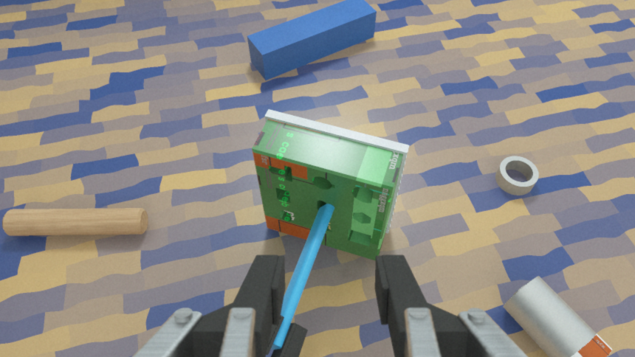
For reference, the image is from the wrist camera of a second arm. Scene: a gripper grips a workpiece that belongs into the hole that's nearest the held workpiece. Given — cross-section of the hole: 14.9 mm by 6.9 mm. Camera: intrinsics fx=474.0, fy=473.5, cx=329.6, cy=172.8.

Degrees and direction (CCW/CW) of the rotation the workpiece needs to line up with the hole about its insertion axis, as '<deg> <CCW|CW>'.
32 CCW

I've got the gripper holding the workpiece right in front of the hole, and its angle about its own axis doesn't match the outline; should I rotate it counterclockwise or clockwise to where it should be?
Rotate it 32° counterclockwise.

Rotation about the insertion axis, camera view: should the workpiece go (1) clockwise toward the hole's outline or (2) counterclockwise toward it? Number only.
2

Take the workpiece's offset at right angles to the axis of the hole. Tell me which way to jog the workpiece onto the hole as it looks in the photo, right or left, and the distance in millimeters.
Left, 3.6 millimeters

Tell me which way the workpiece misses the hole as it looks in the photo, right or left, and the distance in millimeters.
Right, 3.6 millimeters
